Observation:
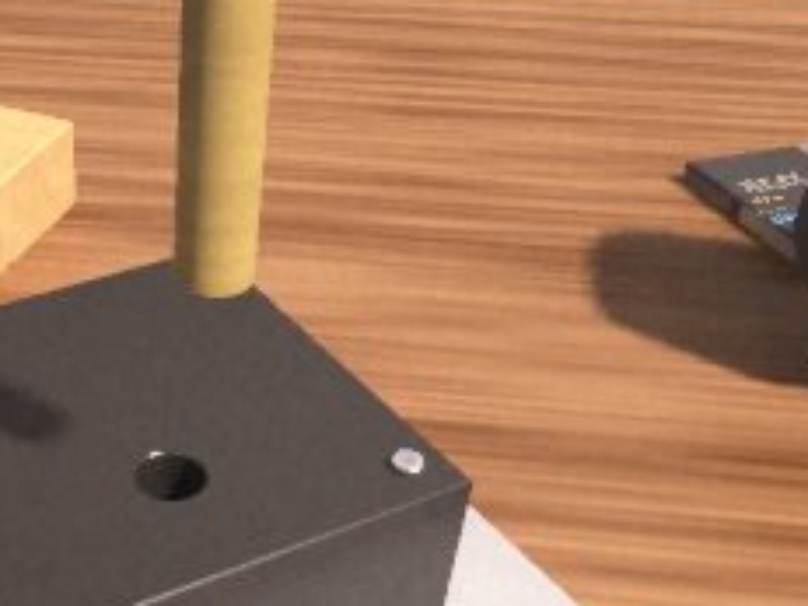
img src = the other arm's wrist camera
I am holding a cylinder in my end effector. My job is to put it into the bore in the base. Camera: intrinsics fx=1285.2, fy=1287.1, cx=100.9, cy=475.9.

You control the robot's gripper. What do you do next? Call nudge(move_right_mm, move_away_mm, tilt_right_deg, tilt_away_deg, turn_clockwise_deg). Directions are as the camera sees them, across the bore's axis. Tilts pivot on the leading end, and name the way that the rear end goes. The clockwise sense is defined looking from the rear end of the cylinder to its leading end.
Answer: nudge(-3.7, 4.5, 0, 0, 0)
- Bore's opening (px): (170, 475)
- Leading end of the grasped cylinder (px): (213, 279)
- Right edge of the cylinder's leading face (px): (249, 280)
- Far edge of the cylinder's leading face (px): (213, 261)
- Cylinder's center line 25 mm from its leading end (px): (226, 32)
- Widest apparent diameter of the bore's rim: 73 px
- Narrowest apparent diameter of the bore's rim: 47 px
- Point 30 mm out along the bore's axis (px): (177, 253)
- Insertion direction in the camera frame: [0.01, 0.76, 0.65]
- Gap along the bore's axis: 30 mm
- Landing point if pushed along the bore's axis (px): (201, 502)
